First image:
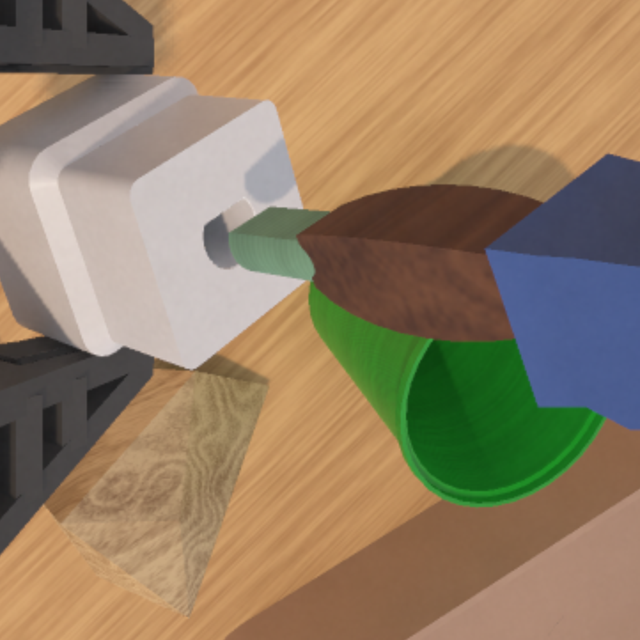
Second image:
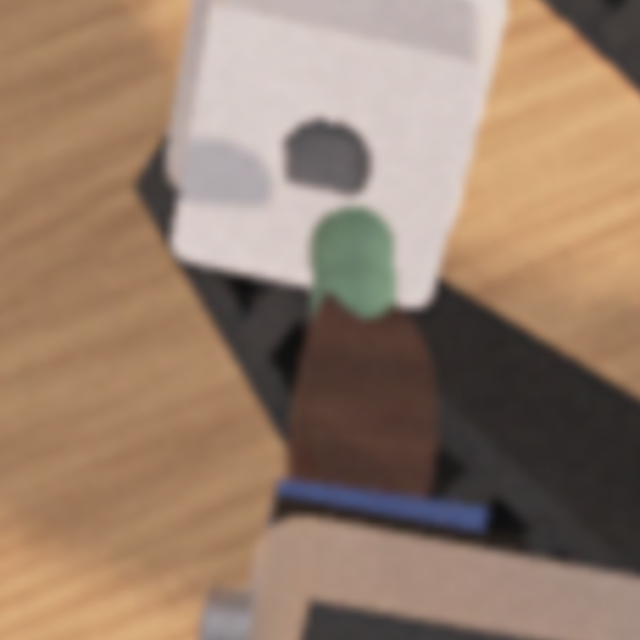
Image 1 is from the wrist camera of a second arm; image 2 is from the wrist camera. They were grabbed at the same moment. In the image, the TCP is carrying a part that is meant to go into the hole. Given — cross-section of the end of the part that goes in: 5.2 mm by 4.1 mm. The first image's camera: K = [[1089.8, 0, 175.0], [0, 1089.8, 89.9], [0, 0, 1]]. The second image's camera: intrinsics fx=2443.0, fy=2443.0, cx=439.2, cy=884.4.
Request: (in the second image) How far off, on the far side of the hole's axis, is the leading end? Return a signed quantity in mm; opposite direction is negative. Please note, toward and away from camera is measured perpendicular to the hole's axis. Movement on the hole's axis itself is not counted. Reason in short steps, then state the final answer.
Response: The second image: leading end at (352, 239), hole at (324, 163)
The first image: leading end at (254, 236), hole at (230, 231)
Let g be the gap along the axis, d the offset away from the second image's camera, and s the offset to the right in the second image
s ≈ 2.1 mm
In the second image it looks 4.2 mm out along the axis: 0.43 g + 0.9 d - 0.01 s = 4.2
In the first image it looks 1.8 mm out along the axis: 0.71 g - 0.48 d - 0.52 s = 1.8
Solving: g = 5.5 mm, d = 2.1 mm
Final answer: 2.1
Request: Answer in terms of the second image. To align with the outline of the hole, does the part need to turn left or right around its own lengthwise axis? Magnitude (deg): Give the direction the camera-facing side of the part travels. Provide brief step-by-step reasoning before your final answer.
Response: Across its leading end, its midline runs from (310, 232) to (393, 246)
Matched to the hole, that would run from (310, 232) to (393, 246)
So it's rolled about 0°
Final answer: 0°
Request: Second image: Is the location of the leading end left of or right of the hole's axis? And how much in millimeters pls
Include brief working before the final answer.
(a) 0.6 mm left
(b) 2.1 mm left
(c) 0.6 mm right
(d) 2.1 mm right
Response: Leading end at (352, 239), hole at (324, 163)
Gap along the axis ≈ 5.5 mm
Pushed straight in, it lands at (355, 197)
Its miss has a component of 34.7 px right
Scale that way ≈ 16.19 px/mm
Offset = 34.7 / 16.19 = 2.1 mm
Final answer: d
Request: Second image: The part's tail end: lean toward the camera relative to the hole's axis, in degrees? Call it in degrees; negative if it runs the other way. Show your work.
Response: Leading end at (352, 239)
20 mm back along its center line: (361, 458)
If it were straight, that would be at (337, 413)
The difference has a component of 44.5 px away from the camera
At about 15.74 px/mm, that's 44.5 / 15.74 = 2.8 mm
Its tail end leans asin(2.8 / 20) = 8° that way, so its leading end points toward the camera
Final answer: -8
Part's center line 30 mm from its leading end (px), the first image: (605, 279)
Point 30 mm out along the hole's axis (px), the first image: (579, 304)
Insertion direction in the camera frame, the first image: [-0.66, -0.05, 0.75]
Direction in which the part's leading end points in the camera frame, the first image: [-0.55, 0.04, 0.84]
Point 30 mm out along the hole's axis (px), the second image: (296, 421)
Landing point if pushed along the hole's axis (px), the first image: (205, 226)
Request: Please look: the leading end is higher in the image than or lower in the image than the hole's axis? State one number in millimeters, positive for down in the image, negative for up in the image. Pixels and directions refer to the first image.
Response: 0.0
